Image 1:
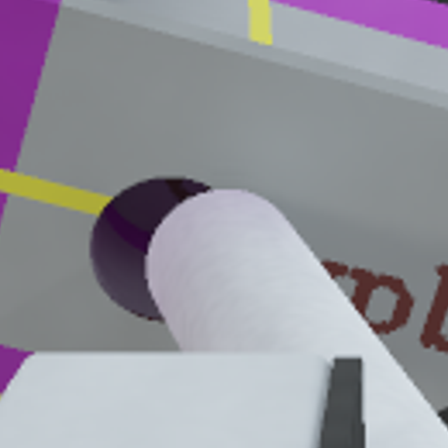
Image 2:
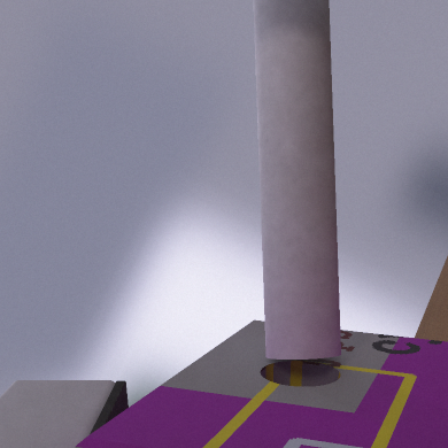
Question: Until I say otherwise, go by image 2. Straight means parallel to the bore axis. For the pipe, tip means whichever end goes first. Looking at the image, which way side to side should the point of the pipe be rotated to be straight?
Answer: Left

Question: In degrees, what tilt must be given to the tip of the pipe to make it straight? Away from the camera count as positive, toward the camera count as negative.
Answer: +12°

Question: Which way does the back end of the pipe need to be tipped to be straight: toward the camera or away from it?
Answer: The back end needs to be tipped toward the camera.

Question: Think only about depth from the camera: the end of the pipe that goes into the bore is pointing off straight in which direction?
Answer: Toward the camera

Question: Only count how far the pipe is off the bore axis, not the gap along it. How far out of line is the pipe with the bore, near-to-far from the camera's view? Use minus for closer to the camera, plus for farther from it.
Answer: +3 mm

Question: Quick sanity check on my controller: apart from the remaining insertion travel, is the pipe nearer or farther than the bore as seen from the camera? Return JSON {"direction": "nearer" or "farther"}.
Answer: {"direction": "farther"}
